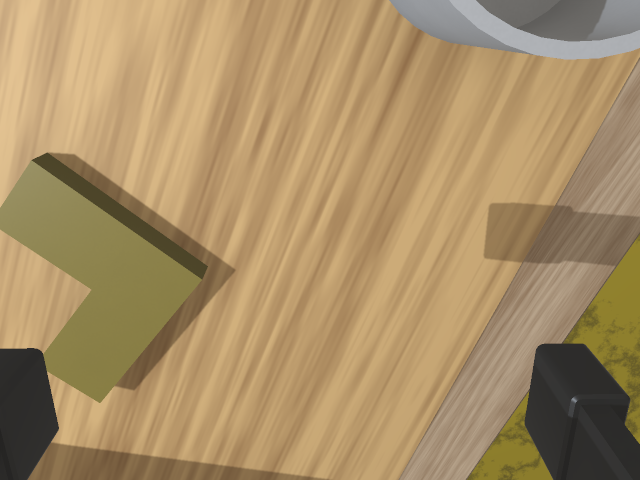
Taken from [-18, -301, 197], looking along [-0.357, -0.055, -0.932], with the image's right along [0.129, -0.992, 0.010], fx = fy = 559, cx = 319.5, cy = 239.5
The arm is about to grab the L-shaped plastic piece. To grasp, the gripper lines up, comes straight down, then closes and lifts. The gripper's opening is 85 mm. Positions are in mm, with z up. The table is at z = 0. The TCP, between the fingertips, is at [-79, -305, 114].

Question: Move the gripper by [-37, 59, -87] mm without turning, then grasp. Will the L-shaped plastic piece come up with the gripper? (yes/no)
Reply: no

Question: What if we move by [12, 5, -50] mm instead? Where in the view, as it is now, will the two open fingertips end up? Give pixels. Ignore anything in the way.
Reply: [114, 228] and [450, 225]

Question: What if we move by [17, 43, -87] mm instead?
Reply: [30, 158] and [306, 156]

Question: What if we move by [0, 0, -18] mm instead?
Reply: [90, 337] and [498, 334]
